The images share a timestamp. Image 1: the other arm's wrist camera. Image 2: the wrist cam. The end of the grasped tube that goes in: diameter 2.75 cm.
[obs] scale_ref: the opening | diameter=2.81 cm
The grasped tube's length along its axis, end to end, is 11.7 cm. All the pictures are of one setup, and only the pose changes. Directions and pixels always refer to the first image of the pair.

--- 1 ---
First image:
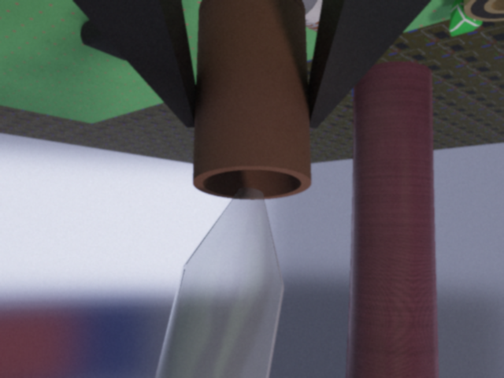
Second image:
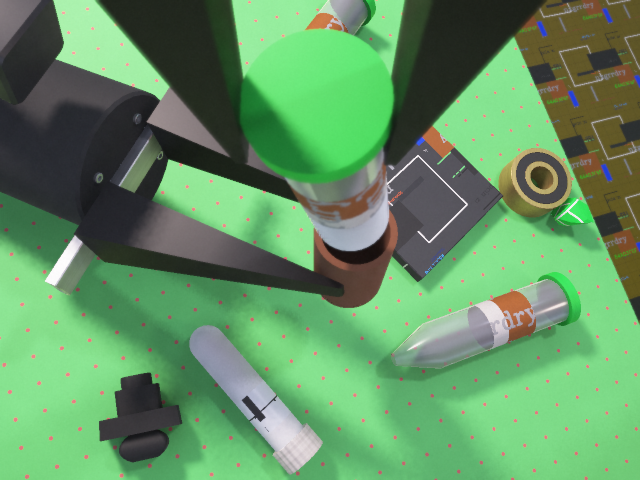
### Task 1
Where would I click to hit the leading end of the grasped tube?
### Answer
(251, 192)

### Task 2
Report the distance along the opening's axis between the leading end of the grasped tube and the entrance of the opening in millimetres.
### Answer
2.1 mm

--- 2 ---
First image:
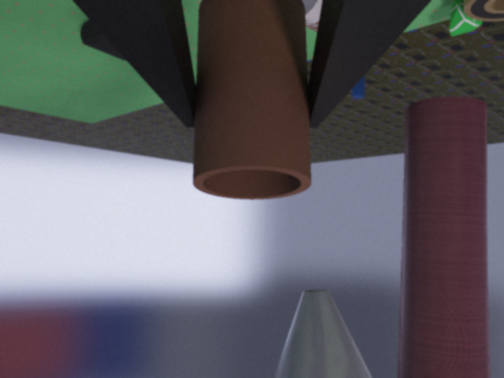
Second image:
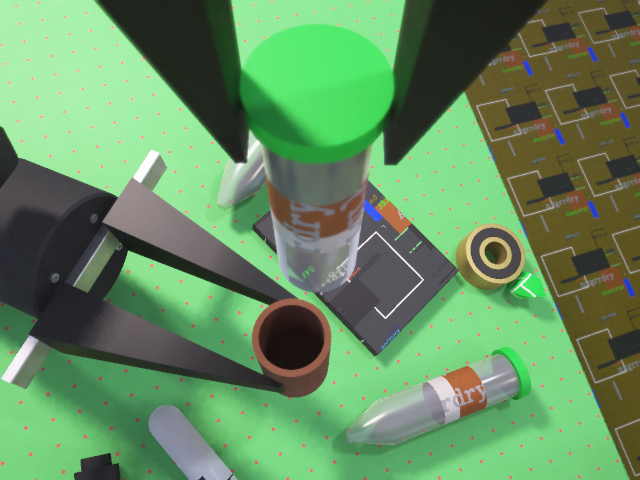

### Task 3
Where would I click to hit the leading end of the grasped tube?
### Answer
(315, 290)

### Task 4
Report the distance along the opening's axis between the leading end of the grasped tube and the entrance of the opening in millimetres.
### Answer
29.4 mm

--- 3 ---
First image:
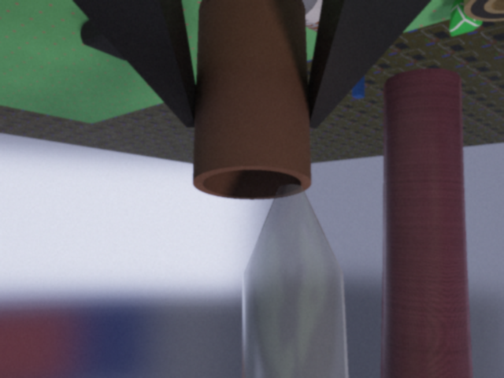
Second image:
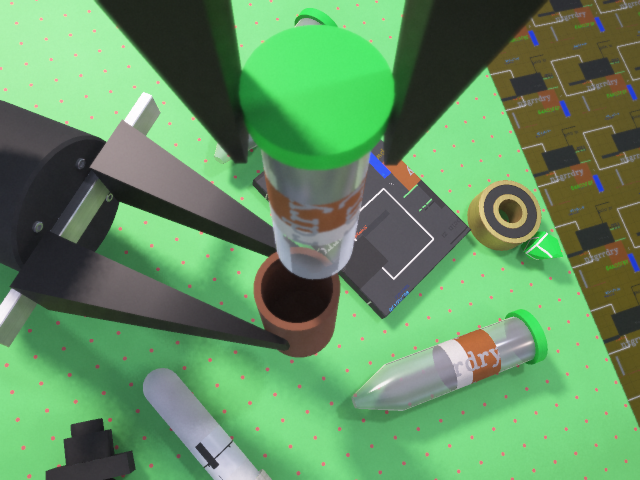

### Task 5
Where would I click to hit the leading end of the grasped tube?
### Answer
(290, 187)

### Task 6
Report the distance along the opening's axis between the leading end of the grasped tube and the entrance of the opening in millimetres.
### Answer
0.2 mm
